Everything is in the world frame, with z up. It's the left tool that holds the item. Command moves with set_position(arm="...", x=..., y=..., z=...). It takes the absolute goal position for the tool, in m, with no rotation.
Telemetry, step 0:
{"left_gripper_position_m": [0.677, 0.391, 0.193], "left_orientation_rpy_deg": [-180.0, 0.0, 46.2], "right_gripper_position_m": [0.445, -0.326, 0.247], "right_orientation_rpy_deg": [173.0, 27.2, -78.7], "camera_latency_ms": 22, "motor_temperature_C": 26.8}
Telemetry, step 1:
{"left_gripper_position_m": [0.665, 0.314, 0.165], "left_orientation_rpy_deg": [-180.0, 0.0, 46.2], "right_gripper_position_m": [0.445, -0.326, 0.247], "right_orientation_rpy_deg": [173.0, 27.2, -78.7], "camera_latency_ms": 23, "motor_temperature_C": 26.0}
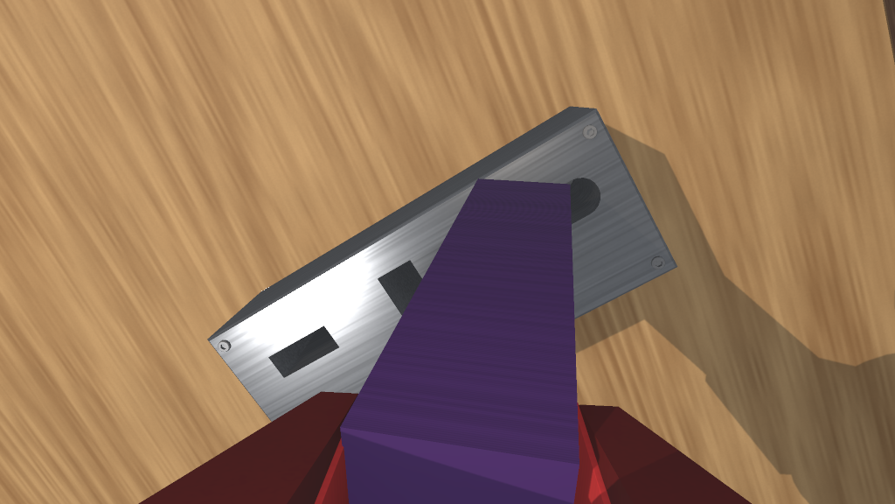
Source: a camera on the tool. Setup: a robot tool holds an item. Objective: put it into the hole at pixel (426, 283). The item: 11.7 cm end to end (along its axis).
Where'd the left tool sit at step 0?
[0.677, 0.391, 0.193]
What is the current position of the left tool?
[0.665, 0.314, 0.165]
